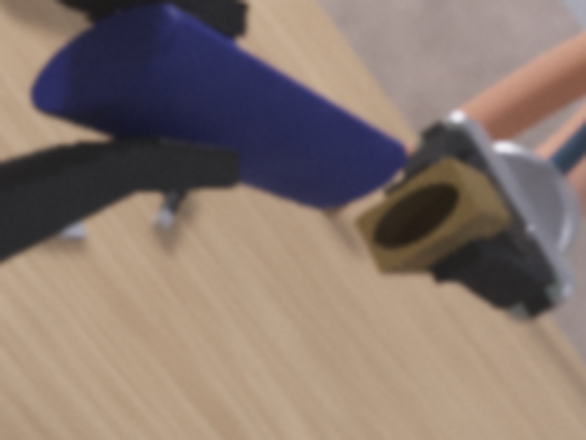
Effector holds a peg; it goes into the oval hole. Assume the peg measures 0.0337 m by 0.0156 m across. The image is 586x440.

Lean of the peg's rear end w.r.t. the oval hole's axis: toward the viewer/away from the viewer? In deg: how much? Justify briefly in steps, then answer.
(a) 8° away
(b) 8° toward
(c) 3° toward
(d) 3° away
If it were straight, the peg would be seen about 27° from end-on
It's seen about 35° from end-on
Its rear end leans 35 - 27 = 8° away from the viewer, so its tip points toward the viewer
=> a
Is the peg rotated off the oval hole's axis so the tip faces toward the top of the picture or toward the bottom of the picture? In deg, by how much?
Down, 5°
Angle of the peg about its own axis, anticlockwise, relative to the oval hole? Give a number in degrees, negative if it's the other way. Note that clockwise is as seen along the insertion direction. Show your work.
Across its tip, its midline runs from [345, 148] to [353, 200]
Matched to the oval hole, that would run from [339, 151] to [360, 197]
So it's rolled about 15° clockwise
=> -15
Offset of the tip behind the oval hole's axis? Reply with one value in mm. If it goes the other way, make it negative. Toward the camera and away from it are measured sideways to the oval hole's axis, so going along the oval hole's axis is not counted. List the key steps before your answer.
Tip at [349, 174], oval hole at [415, 216]
Gap along the axis ≈ 67.1 mm
Pushed straight in, it lands at [438, 200]
Its miss has a component of 18.6 px toward the viewer
Scale that way ≈ 2.89 px/mm
Offset = 18.6 / 2.89 = 6.4 mm
=> -6.4
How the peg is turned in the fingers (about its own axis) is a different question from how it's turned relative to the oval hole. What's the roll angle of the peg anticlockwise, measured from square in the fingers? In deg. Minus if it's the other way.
18
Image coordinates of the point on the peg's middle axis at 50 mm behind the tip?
[213, 111]
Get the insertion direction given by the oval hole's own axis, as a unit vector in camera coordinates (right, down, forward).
[0.39, 0.17, 0.90]
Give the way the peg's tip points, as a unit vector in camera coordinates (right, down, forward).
[0.48, 0.28, 0.83]
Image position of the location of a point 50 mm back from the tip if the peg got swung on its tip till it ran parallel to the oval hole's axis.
[233, 139]
